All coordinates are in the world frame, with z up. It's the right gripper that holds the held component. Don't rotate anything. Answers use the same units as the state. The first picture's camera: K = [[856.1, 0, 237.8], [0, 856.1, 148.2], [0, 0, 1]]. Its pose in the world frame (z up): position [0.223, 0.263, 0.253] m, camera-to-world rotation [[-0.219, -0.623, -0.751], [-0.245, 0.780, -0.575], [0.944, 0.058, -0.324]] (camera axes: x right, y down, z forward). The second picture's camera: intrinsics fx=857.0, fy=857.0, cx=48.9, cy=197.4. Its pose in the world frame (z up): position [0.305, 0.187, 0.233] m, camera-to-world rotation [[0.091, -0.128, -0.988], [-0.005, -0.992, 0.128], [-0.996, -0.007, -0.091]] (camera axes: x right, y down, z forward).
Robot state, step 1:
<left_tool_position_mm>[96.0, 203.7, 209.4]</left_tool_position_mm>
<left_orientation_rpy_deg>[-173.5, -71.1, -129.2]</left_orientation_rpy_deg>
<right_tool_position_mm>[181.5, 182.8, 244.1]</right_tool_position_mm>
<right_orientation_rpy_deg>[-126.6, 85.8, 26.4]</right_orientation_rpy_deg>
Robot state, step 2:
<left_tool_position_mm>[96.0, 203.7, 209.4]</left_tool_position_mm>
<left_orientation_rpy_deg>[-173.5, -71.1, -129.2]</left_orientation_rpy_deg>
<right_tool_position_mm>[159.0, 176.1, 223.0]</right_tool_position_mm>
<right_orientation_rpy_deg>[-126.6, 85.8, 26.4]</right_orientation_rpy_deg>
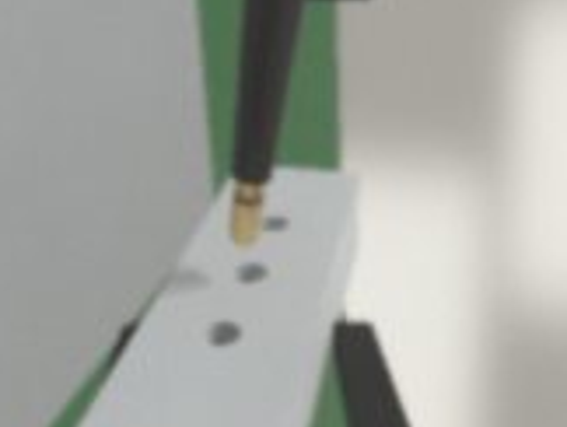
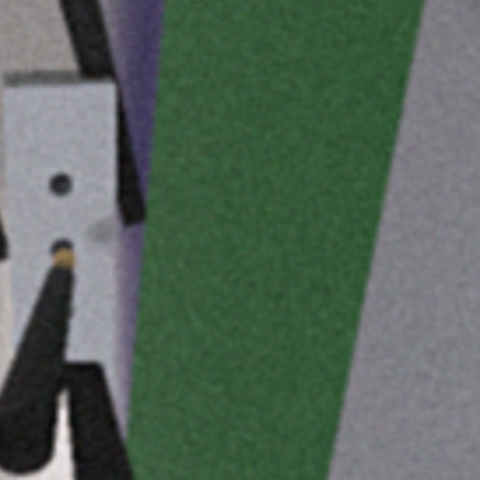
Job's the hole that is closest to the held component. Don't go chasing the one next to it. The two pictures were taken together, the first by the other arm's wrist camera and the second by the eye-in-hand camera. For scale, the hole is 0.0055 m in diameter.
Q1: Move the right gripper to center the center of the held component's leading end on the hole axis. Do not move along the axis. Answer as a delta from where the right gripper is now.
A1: [-0.6, -1.2, 0.3]
